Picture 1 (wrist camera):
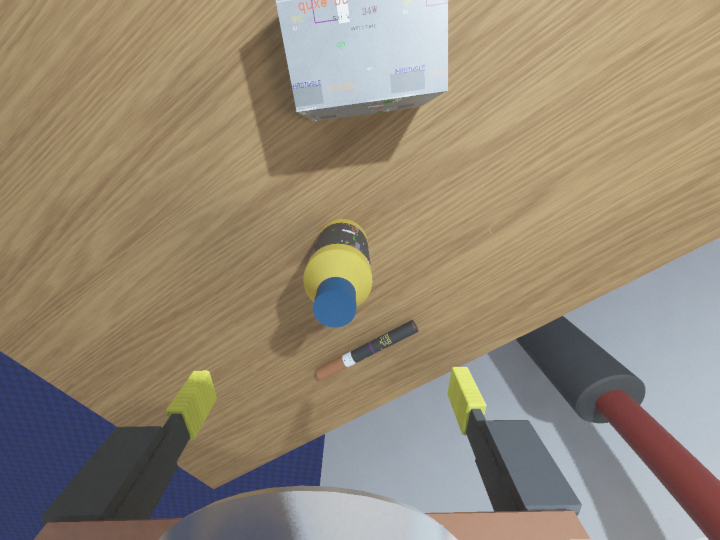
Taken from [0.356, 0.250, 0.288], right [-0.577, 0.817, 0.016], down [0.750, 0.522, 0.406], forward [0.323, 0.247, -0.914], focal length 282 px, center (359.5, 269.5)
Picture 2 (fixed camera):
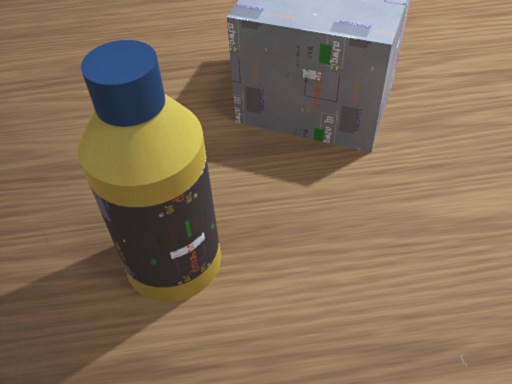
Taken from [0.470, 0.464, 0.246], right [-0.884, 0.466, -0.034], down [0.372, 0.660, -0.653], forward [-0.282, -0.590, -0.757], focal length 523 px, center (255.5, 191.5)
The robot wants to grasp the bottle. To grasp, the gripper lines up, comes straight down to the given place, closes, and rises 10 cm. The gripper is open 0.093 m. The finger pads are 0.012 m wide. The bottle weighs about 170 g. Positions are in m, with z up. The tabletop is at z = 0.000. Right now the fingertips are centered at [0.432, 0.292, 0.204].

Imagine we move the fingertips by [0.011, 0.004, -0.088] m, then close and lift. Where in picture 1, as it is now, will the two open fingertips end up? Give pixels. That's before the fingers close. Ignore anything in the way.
[270, 297] and [404, 296]

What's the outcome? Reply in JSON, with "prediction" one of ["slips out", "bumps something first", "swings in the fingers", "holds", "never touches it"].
{"prediction": "holds"}
